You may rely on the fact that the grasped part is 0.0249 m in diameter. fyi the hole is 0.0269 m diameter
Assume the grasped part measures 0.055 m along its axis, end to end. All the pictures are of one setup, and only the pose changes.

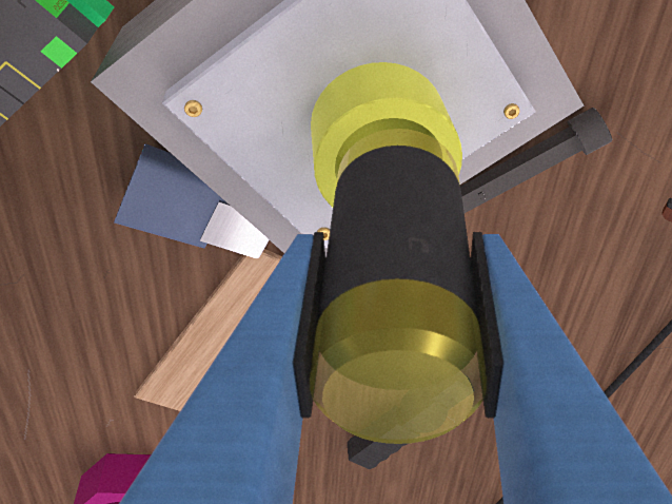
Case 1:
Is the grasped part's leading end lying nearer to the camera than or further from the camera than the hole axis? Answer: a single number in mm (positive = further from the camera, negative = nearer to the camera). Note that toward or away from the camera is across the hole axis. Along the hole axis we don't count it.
-11.2
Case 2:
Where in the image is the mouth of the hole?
(389, 166)
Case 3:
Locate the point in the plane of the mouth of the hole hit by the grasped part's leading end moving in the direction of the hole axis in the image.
(384, 126)
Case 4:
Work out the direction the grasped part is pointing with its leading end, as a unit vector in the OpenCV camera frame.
[0.00, -0.58, 0.81]

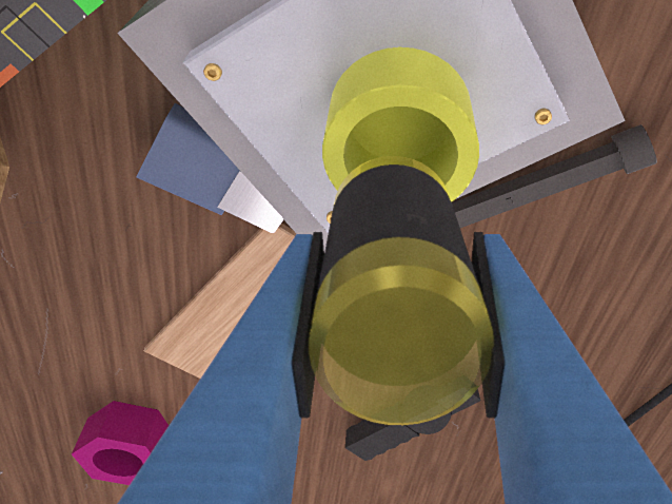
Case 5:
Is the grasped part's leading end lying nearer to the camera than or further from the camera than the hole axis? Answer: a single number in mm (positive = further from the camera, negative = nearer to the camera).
+2.0
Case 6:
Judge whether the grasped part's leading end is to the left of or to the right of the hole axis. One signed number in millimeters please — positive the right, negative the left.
-1.9
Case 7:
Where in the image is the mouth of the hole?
(400, 157)
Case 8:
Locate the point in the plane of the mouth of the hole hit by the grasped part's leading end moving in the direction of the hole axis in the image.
(392, 164)
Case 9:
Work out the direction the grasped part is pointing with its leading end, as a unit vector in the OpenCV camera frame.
[-0.03, -0.33, 0.94]

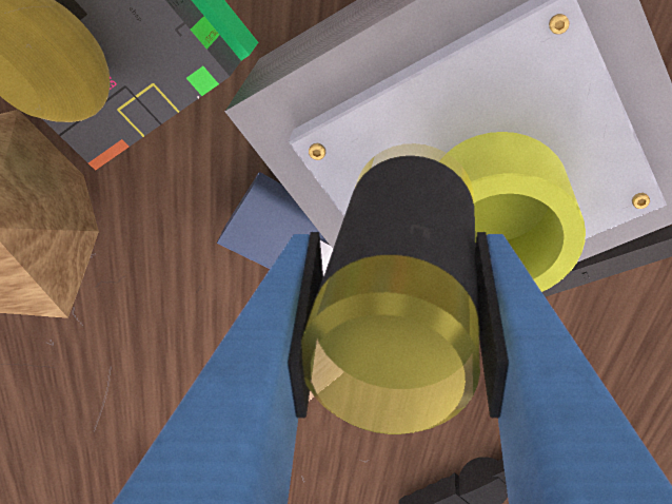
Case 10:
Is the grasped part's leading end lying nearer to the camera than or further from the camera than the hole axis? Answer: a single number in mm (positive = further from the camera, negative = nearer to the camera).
-19.7
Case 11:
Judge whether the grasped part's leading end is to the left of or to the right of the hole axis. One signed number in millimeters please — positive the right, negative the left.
-19.3
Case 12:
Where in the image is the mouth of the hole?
(505, 242)
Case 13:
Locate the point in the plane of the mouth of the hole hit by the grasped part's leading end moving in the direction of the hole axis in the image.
(415, 176)
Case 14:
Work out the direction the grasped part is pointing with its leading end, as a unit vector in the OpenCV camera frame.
[0.09, -0.44, 0.89]

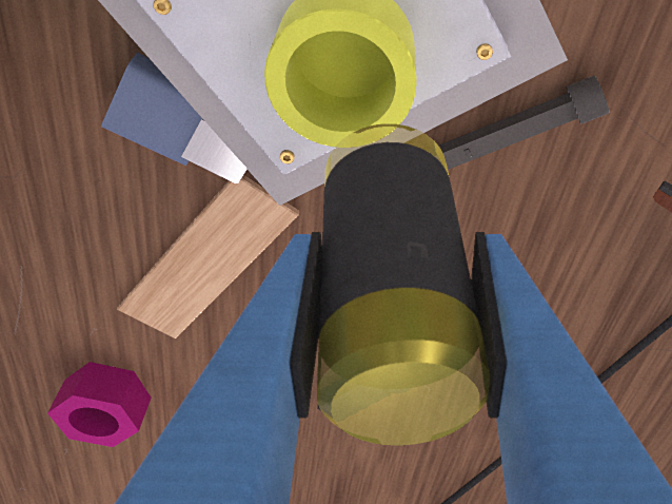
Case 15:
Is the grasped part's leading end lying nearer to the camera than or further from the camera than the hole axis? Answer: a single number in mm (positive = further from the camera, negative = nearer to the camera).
+2.8
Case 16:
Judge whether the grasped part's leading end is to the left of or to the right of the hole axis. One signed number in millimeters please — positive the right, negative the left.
+11.8
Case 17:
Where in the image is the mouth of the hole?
(340, 83)
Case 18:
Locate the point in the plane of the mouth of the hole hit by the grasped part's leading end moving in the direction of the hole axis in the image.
(387, 99)
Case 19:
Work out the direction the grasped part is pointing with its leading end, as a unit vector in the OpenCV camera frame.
[-0.07, -0.63, 0.77]

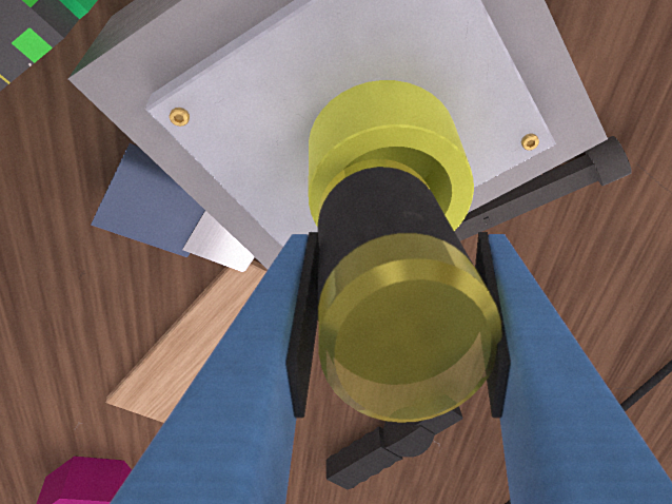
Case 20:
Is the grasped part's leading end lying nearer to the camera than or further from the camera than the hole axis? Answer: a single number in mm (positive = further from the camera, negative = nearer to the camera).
-0.7
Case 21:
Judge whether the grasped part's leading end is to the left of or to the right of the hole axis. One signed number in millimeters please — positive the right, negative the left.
-3.9
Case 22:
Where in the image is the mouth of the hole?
(392, 198)
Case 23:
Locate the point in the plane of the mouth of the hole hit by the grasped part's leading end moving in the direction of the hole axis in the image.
(374, 198)
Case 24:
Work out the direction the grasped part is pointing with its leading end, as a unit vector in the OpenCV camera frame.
[-0.12, -0.30, 0.95]

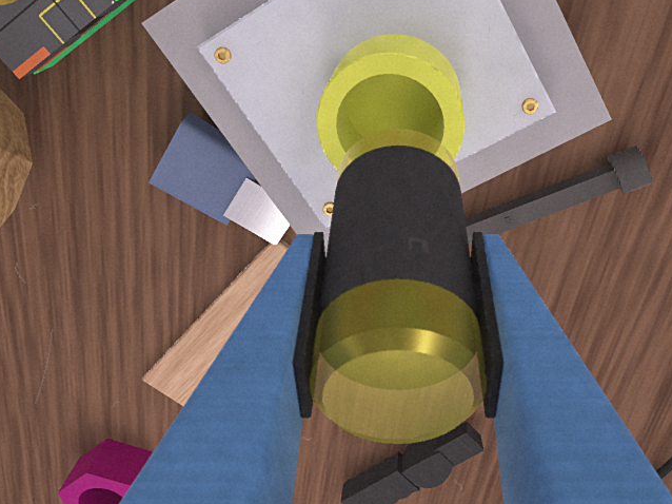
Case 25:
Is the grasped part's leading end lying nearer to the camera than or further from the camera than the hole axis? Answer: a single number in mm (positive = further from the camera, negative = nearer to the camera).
+0.2
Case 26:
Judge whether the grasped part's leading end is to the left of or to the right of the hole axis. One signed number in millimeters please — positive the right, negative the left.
+3.5
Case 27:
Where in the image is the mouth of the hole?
(390, 126)
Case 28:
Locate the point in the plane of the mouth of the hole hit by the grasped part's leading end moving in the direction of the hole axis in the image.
(403, 129)
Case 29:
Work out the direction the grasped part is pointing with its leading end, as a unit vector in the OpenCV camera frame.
[0.00, -0.58, 0.81]

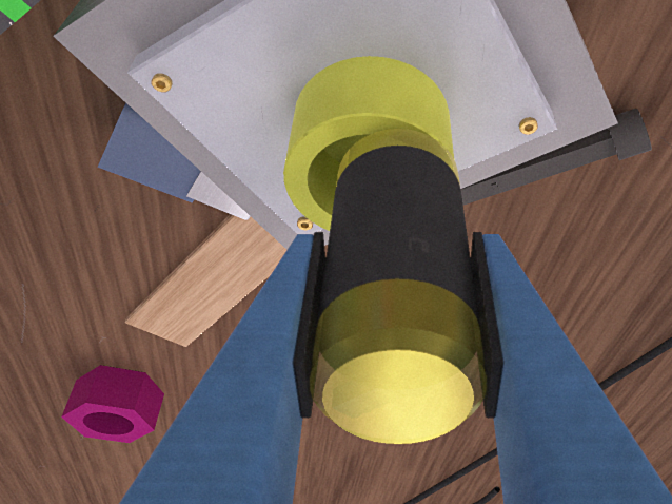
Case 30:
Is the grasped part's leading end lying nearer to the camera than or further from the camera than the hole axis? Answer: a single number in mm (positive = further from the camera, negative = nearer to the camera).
-3.9
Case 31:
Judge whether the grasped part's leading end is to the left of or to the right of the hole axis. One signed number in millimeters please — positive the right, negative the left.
+5.9
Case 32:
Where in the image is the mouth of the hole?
(370, 183)
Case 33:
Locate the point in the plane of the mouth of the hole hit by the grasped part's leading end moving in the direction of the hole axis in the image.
(398, 170)
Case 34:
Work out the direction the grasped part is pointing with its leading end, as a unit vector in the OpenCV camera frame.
[0.00, -0.58, 0.81]

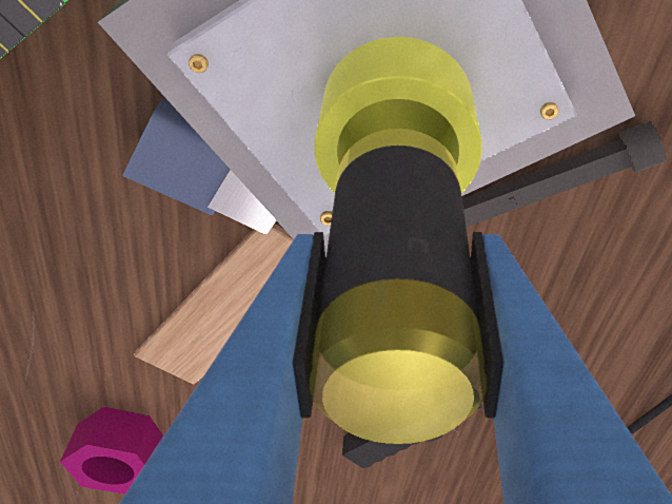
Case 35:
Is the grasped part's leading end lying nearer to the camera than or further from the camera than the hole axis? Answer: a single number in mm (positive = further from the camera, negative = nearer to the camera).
0.0
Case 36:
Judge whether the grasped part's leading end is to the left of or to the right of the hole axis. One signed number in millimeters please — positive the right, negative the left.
0.0
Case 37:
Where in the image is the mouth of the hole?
(398, 153)
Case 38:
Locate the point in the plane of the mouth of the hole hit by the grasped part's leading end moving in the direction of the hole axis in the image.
(398, 153)
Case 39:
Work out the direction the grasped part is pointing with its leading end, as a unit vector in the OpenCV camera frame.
[0.00, -0.58, 0.81]
